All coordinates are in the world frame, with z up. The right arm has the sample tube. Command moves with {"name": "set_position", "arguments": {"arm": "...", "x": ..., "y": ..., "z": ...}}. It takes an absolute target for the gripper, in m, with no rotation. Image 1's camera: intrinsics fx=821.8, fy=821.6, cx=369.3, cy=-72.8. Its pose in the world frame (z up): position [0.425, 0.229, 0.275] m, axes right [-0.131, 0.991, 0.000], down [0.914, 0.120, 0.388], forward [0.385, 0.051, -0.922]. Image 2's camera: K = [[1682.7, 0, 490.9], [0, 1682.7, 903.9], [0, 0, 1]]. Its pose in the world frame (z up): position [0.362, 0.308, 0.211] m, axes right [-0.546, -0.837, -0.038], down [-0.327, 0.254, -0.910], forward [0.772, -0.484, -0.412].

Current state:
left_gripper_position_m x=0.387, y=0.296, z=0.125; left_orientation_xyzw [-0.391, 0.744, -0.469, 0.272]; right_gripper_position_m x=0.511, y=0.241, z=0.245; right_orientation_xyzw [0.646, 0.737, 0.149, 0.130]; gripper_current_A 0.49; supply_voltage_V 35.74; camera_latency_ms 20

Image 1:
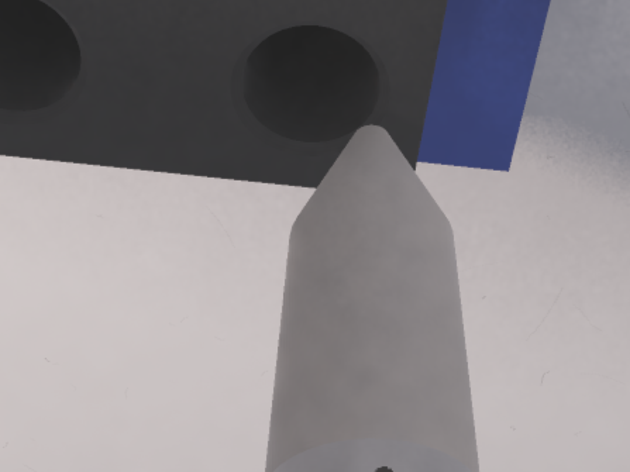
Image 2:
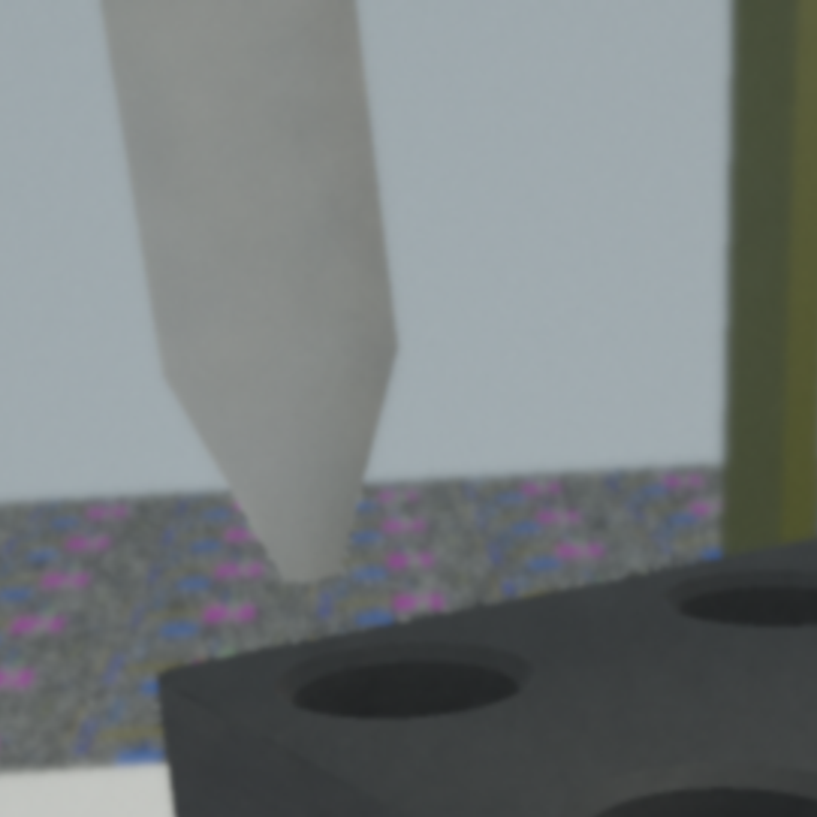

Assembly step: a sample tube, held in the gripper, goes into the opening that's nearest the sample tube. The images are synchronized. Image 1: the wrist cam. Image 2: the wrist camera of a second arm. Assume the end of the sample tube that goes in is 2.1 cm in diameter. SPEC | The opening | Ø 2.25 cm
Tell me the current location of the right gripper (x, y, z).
x=0.511, y=0.241, z=0.245

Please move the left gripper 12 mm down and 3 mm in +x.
{"name": "set_position", "arguments": {"arm": "left", "x": 0.390, "y": 0.296, "z": 0.113}}

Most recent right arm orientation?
[0.646, 0.737, 0.149, 0.130]

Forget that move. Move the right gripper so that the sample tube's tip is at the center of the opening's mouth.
{"name": "set_position", "arguments": {"arm": "right", "x": 0.512, "y": 0.231, "z": 0.233}}
